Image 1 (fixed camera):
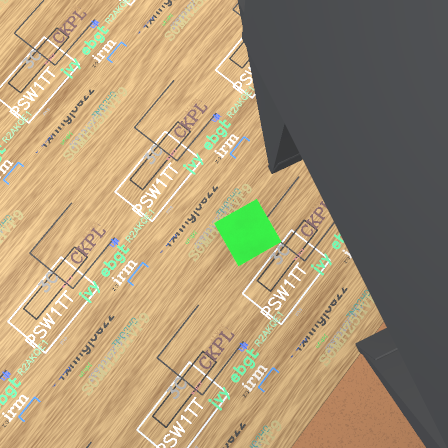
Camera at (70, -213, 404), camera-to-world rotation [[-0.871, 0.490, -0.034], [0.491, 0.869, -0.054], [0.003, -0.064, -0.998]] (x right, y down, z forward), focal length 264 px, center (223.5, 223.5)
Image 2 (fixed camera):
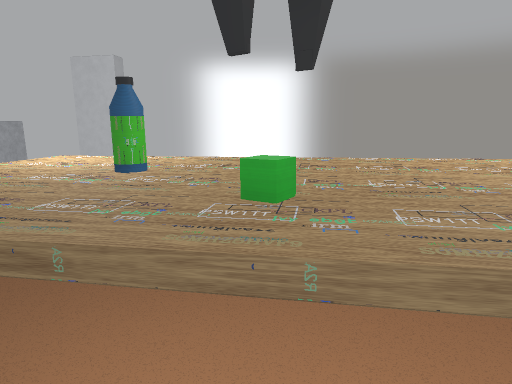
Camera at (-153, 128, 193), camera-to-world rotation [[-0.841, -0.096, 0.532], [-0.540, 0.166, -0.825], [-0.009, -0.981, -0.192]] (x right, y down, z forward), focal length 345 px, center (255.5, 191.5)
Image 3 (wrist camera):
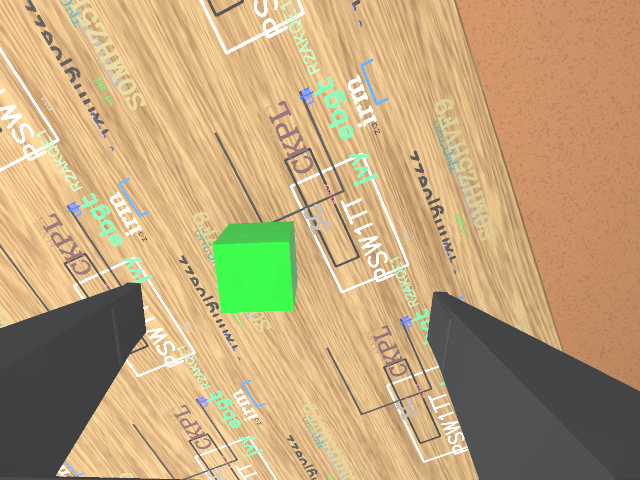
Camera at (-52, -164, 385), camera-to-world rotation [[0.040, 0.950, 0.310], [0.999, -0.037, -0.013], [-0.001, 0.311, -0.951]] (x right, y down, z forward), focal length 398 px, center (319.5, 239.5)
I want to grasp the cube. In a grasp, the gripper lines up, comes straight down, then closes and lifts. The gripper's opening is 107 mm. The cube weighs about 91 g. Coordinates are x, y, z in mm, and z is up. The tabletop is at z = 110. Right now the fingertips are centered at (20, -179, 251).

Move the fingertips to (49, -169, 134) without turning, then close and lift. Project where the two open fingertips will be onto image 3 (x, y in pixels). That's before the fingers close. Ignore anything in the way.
(239, 264) and (397, 269)

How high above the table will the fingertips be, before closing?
24 mm

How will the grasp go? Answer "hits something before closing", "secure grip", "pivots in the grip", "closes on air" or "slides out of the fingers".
hits something before closing

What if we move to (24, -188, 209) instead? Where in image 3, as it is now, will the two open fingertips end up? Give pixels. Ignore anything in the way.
(163, 274) and (387, 280)

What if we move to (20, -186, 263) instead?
(108, 325) and (417, 334)

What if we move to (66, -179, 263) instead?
(151, 431) and (432, 439)
